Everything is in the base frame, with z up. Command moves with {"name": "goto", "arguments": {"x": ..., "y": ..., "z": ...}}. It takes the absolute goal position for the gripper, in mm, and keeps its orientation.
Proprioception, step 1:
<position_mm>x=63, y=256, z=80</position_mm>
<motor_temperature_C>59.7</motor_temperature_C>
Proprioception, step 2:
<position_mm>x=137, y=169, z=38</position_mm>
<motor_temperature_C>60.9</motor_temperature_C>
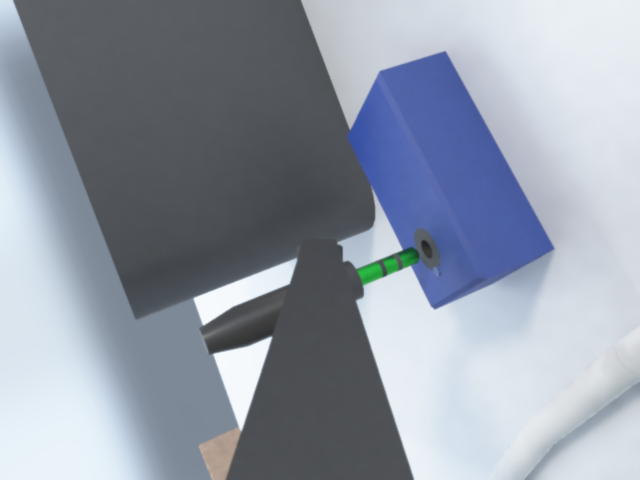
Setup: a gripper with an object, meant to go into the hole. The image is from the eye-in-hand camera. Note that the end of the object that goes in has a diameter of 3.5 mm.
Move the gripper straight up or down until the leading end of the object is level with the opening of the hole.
{"name": "goto", "arguments": {"x": 137, "y": 169, "z": 36}}
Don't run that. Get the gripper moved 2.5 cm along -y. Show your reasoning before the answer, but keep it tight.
Now at x=137, y=169, z=38
Move by x=0, y=-25, z=0
x: 137 + 0 = 137
y: 169 - 25 = 144
z: 38 + 0 = 38
=> {"name": "goto", "arguments": {"x": 137, "y": 144, "z": 38}}
